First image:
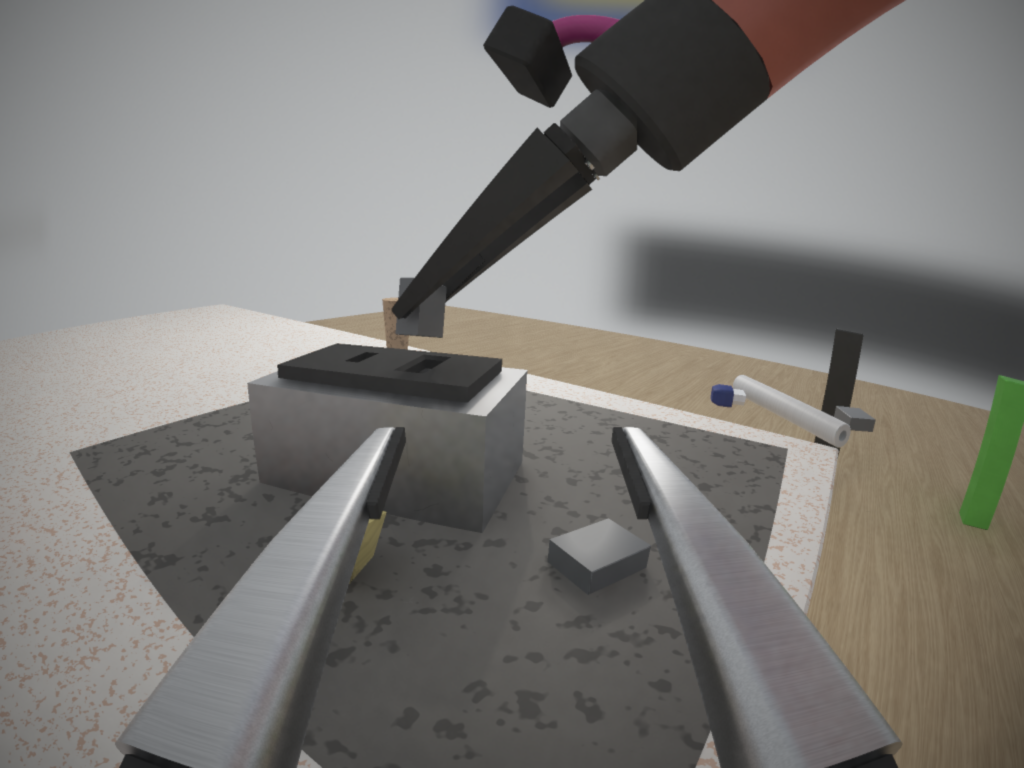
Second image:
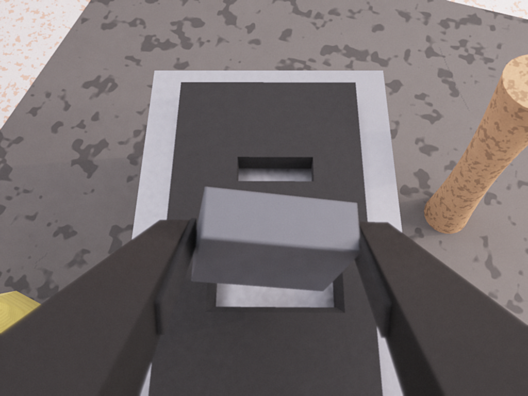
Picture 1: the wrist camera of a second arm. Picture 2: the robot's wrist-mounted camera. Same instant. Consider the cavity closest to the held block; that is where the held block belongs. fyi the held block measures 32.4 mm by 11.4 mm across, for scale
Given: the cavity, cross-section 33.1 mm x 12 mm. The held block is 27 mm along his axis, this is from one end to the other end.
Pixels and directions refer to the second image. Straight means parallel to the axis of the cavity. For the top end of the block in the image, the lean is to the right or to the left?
right
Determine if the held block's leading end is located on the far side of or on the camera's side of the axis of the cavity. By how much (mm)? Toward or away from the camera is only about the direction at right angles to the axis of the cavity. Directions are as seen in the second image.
Far side, 0.2 mm
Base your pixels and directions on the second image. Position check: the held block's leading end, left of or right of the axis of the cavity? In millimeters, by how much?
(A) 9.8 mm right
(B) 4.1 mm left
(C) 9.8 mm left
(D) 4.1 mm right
B
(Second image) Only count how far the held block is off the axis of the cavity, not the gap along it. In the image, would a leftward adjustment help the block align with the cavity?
No
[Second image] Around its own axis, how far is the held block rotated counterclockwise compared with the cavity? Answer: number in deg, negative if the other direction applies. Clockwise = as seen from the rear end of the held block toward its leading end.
0
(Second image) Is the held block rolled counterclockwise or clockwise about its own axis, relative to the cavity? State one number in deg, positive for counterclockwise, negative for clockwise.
0
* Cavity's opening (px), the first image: (423, 363)
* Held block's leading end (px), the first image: (420, 336)
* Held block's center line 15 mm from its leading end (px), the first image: (422, 305)
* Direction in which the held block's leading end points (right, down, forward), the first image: [-0.07, 0.99, 0.07]
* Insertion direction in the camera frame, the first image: [-0.04, 0.96, 0.27]
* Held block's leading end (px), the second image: (258, 264)
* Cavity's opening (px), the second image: (275, 283)
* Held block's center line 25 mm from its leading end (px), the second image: (281, 222)
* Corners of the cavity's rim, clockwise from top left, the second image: (215, 261), (334, 262), (337, 305), (213, 304)
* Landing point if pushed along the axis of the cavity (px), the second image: (259, 282)
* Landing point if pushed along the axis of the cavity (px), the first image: (420, 365)
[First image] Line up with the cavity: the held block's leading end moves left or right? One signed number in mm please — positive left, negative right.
-1.8
